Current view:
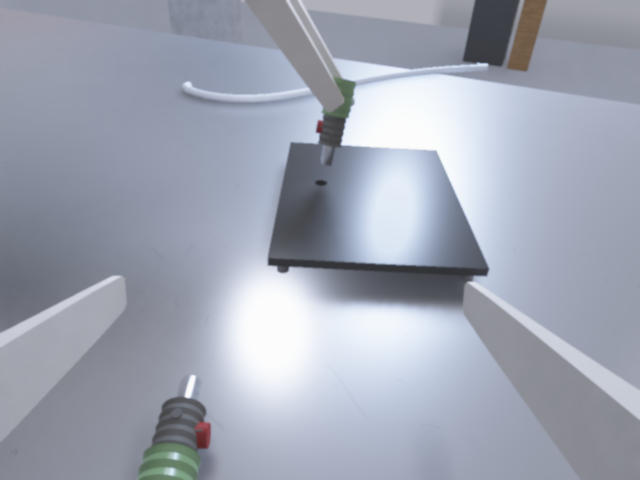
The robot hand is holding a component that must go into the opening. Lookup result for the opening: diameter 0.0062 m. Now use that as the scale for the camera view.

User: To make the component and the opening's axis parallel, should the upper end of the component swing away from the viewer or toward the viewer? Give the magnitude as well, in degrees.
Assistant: 16 degrees toward
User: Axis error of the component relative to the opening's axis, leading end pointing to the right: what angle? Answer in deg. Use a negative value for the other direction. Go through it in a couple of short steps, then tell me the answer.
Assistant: Leading end at [325, 164]
30 mm back along its center line: [338, 101]
If it were straight, that would be at [328, 103]
The difference has a component of 9.2 px to the right
At about 2.16 px/mm, that's 9.2 / 2.16 = 4.3 mm
Its upper end leans asin(4.3 / 30) = 8° that way, so its leading end points to the left
=> -8
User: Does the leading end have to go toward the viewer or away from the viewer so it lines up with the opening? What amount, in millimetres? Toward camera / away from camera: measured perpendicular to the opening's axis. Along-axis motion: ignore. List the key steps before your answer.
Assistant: Leading end at [325, 164], opening at [321, 182]
Gap along the axis ≈ 8.3 mm
Pushed straight in, it lands at [324, 179]
Its miss has a component of 3.6 px away from the viewer
Scale that way ≈ 0.92 px/mm
Offset = 3.6 / 0.92 = 3.9 mm
=> 3.9 mm toward
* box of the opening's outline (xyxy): [314, 180, 327, 185]
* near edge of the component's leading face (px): [325, 165]
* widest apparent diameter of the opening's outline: 12 px
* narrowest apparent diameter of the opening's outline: 6 px
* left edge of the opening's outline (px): [314, 182]
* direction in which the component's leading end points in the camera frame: [-0.19, 0.93, 0.32]
